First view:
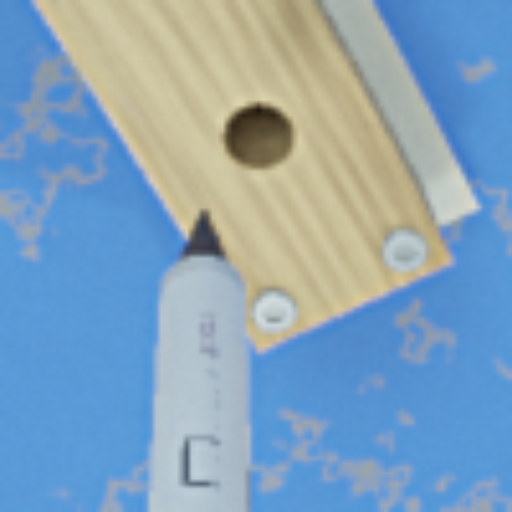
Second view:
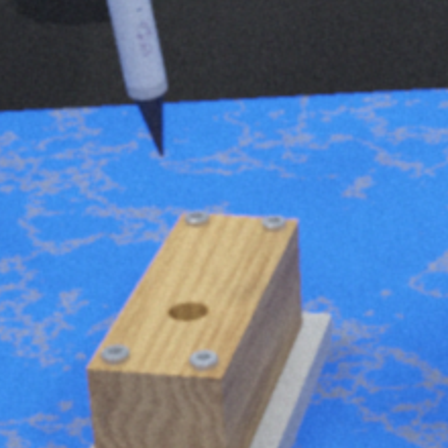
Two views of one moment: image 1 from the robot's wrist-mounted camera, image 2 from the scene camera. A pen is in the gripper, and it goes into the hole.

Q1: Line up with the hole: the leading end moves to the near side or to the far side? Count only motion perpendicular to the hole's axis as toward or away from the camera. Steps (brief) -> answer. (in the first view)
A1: The first view: leading end at (204,212), hole at (259,137)
The second view: leading end at (161,156), hole at (188,310)
Let g be the gap along the axis, d the offset away from the first view's camera, and s the offset to the right in the first view
s ≈ -7.4 mm
In the first view it looks 8.3 mm out along the axis: 0.29 g + 0.95 d + 0.06 s = 8.3
In the second view it looks 37.3 mm out along the axis: 0.88 g - 0.35 d - 0.33 s = 37.3
Solving: g = 38.6 mm, d = -2.6 mm
So: far side

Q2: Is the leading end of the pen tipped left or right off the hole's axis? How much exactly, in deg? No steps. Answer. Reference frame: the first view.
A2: right, 1°

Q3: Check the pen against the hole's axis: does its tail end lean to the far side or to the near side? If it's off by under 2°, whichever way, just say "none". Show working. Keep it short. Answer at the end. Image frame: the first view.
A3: If it were straight, the pen would be seen about 20° from end-on
It's seen about 28° from end-on
Its tail end leans 28 - 20 = 8° to the far side, so its leading end points to the near side
So: far side
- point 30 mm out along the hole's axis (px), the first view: (266,206)
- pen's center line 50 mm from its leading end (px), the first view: (200,473)
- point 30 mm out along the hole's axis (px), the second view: (180,200)
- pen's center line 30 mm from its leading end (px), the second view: (138,44)
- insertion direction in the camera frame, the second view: [-0.01, 0.89, 0.45]
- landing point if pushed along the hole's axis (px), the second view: (173,298)
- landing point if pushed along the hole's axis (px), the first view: (204,121)

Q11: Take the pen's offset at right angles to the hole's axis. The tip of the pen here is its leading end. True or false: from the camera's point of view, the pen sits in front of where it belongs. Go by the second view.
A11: False

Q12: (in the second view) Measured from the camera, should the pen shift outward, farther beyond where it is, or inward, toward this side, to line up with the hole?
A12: Inward
